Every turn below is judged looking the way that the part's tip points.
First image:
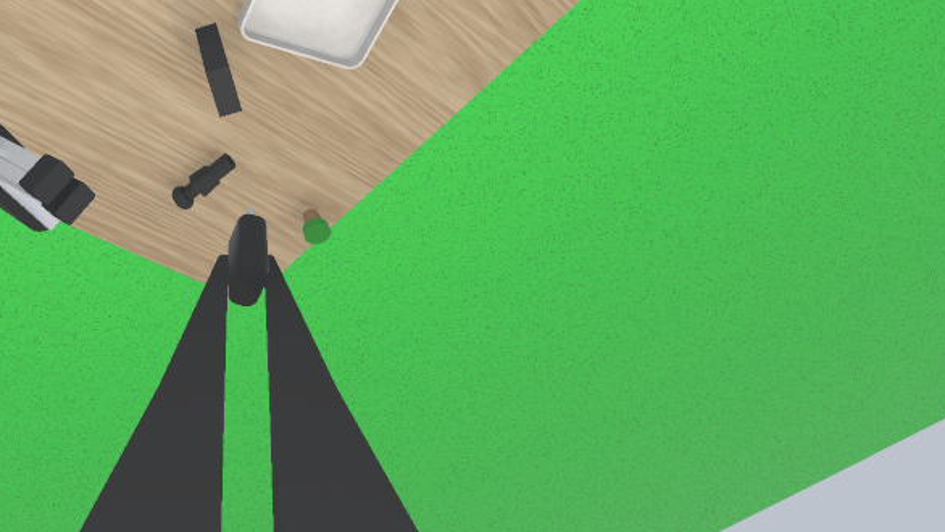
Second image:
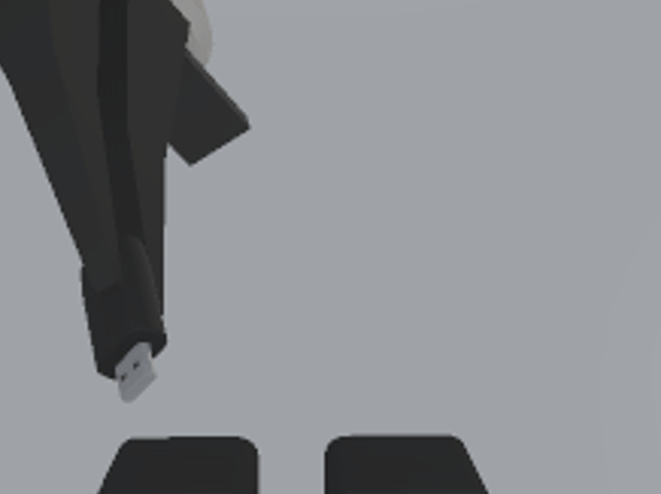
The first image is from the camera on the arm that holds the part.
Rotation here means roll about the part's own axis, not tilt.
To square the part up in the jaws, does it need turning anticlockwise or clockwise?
anticlockwise
